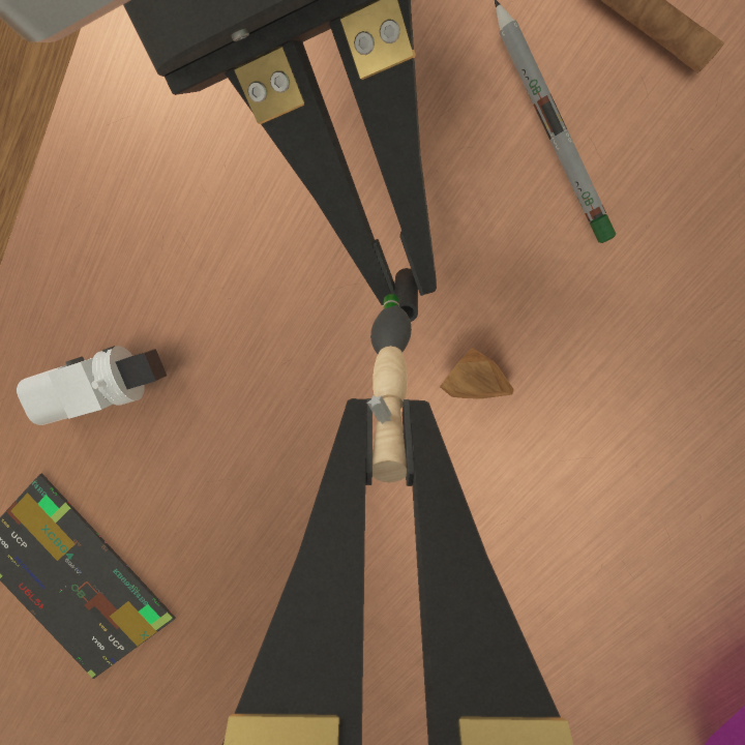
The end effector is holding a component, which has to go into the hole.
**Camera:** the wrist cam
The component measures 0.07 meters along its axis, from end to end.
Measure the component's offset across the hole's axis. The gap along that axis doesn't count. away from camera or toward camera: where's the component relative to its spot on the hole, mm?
toward camera, 9 mm
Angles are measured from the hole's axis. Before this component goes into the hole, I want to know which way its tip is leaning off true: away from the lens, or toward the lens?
Toward the lens
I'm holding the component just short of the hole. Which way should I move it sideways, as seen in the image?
Right.
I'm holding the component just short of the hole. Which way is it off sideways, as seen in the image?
Left.
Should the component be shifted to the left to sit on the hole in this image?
No
